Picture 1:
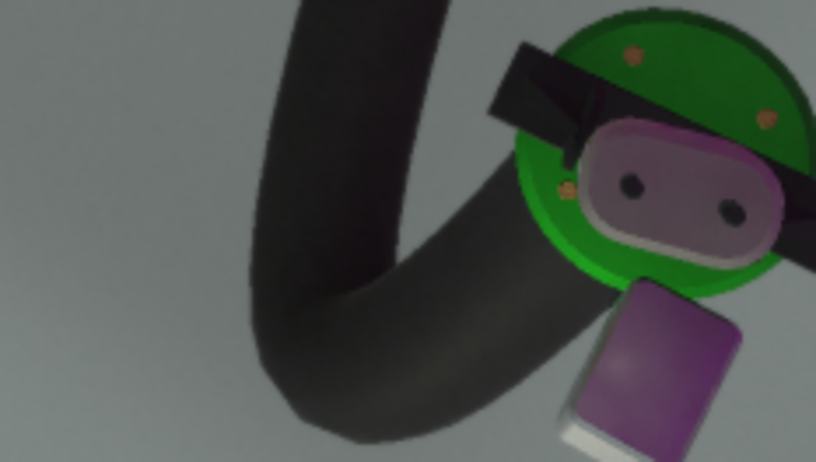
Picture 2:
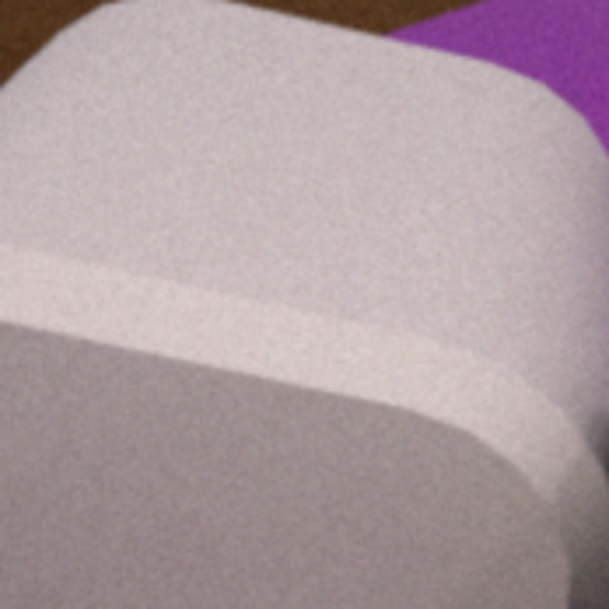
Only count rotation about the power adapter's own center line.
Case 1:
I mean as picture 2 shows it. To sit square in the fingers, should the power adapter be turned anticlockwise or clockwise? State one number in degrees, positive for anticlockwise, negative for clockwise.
12

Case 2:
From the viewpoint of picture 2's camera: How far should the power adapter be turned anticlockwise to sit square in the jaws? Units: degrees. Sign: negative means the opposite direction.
12

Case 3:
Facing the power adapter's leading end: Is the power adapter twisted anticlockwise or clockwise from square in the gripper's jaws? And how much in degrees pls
Anticlockwise, 12 degrees

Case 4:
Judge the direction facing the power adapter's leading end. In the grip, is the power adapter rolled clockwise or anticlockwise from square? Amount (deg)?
Anticlockwise, 12 degrees
